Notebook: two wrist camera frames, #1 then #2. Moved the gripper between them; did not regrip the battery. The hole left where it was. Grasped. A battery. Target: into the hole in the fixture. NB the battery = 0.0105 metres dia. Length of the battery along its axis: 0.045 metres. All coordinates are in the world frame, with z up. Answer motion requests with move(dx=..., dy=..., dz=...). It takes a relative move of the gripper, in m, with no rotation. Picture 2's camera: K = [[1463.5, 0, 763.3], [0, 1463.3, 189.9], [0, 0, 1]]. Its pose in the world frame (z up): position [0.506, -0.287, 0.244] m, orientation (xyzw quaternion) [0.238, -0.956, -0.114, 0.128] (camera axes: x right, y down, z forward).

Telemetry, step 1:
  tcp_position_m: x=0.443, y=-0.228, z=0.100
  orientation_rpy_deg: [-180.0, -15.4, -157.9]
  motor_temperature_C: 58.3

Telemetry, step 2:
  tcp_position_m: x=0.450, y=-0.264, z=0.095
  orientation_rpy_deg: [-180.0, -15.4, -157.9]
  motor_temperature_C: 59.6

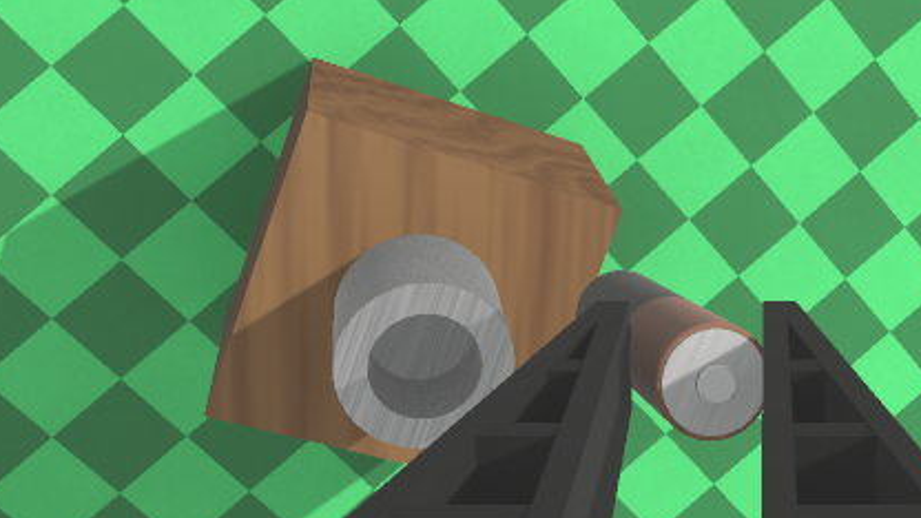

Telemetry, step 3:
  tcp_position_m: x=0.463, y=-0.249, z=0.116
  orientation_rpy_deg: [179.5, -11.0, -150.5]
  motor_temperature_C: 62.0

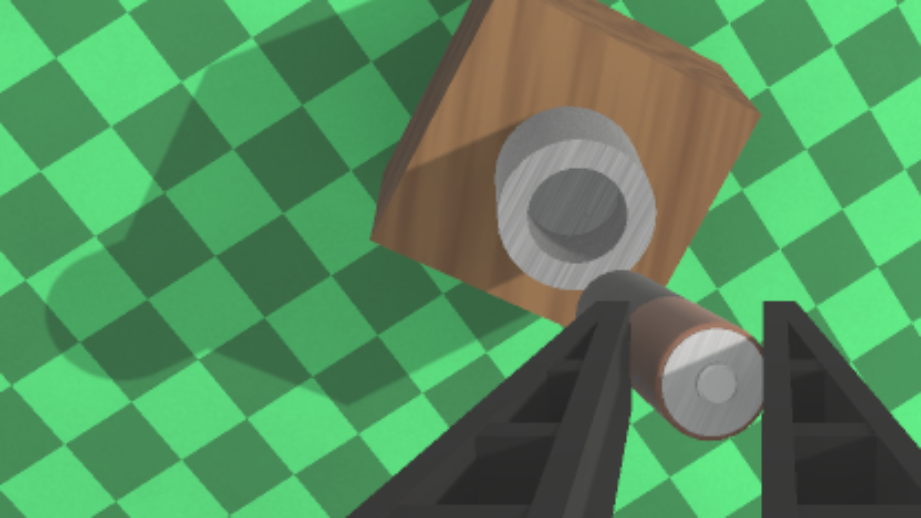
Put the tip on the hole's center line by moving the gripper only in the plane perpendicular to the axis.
move(dx=0.004, dy=-0.001, dz=0.000)
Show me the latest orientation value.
[179.5, -11.0, -150.5]
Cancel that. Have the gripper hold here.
move(dx=0.000, dy=0.000, dz=0.000)
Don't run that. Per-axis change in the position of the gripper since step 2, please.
x=0.013, y=0.015, z=0.021
